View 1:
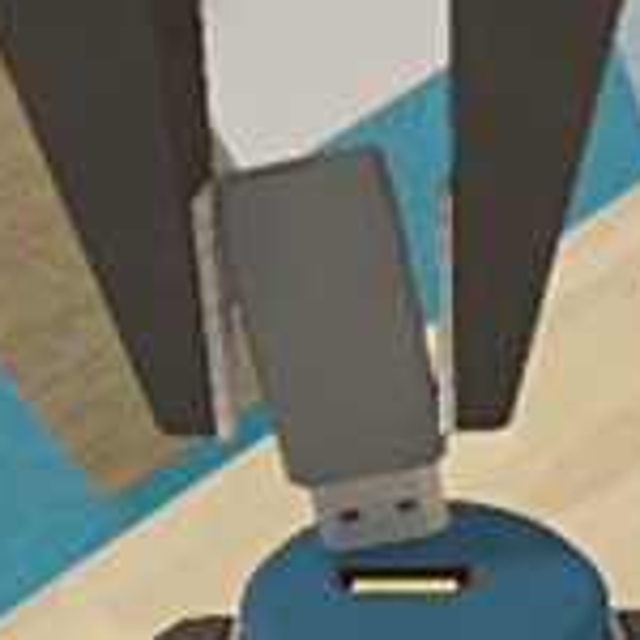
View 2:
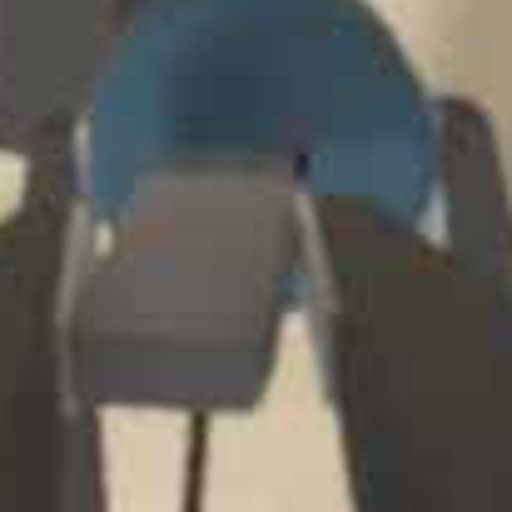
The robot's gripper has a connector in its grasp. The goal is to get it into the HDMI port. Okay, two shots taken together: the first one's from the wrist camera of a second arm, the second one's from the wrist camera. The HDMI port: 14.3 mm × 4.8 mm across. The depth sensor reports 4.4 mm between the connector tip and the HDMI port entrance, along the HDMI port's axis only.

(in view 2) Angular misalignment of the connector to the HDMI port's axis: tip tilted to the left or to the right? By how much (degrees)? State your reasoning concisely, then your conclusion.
Tip at (230, 170)
30 mm back along its center line: (185, 308)
If it were straight, that would be at (246, 307)
The difference has a component of 60.1 px to the left
At about 11.32 px/mm, that's 60.1 / 11.32 = 5.3 mm
Its back end leans asin(5.3 / 30) = 10° that way, so its tip points to the right
Answer: 10° right
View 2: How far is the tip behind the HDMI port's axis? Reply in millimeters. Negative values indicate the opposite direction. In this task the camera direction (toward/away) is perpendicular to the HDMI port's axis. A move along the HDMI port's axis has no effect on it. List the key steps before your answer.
View 2: tip at (230, 170), HDMI port at (244, 173)
View 1: tip at (386, 534), HDMI port at (404, 579)
Let g be the gap along the axis, d the offset away from view 2's camera, and s the offset to the right in view 2
s ≈ -1.6 mm
In view 2 it looks -0.5 mm out along the axis: 0.41 g + 0.91 d + 0.01 s = -0.5
In view 1 it looks 5.0 mm out along the axis: 0.84 g - 0.54 d + 0.04 s = 5.0
Solving: g = 4.4 mm, d = -2.5 mm
Answer: -2.5
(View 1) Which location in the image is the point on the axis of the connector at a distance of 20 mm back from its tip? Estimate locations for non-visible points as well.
(345, 366)
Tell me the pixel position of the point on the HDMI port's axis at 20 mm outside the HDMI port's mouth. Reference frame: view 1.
(399, 411)
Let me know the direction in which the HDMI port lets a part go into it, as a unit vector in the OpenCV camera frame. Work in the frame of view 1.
[0.01, 0.89, 0.45]
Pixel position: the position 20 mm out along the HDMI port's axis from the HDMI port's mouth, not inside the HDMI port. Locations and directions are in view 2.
(256, 254)
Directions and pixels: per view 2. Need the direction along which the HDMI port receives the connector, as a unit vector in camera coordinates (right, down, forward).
[-0.01, -0.30, 0.95]
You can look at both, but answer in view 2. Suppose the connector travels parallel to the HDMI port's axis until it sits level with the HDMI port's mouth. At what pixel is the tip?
(228, 154)
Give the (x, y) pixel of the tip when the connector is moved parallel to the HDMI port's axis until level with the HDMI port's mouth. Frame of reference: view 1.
(387, 568)
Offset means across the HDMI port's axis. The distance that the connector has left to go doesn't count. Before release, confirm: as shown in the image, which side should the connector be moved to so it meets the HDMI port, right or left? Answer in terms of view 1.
Right
